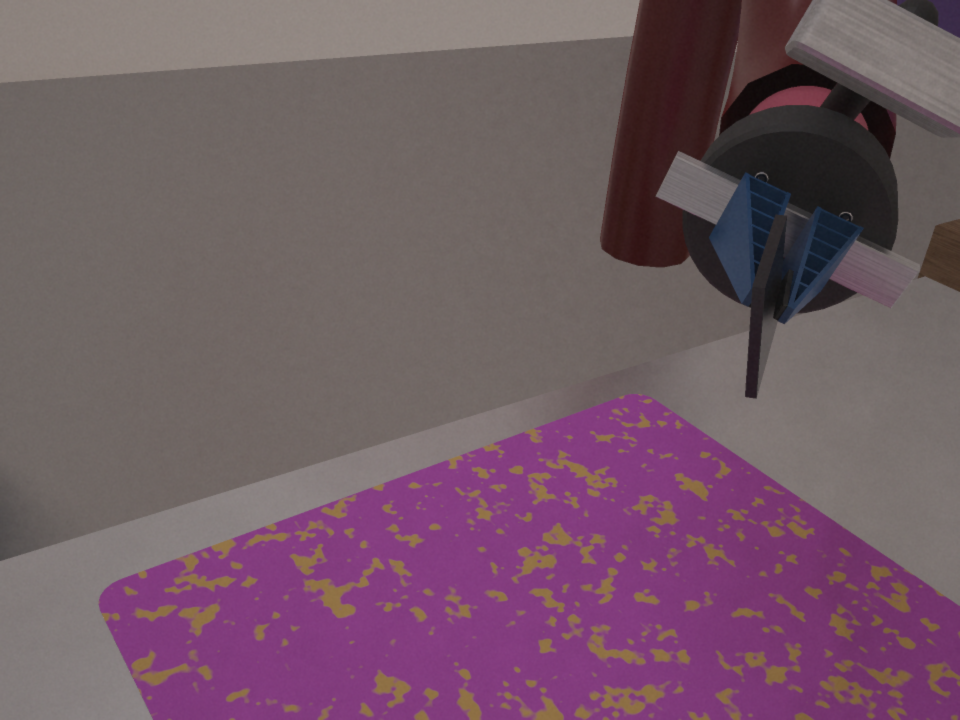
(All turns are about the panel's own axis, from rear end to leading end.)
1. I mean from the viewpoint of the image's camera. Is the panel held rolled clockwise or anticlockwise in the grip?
Anticlockwise

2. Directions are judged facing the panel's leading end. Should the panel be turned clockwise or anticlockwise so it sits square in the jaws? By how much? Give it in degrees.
Clockwise, 23.8 degrees

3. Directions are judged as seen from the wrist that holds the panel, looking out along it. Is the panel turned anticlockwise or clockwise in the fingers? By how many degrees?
Clockwise, 23.8 degrees

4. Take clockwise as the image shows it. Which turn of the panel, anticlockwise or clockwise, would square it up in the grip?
Clockwise
